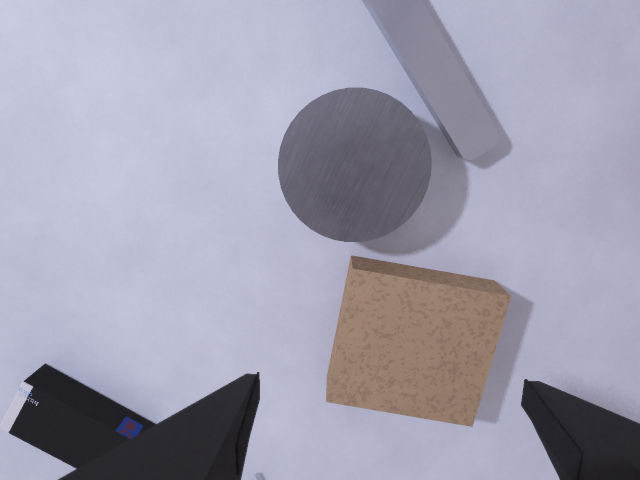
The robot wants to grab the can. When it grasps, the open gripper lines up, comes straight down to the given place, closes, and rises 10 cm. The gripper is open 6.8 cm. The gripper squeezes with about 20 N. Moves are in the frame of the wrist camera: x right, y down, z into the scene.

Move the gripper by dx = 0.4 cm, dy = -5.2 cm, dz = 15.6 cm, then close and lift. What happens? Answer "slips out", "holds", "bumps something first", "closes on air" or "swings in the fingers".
bumps something first
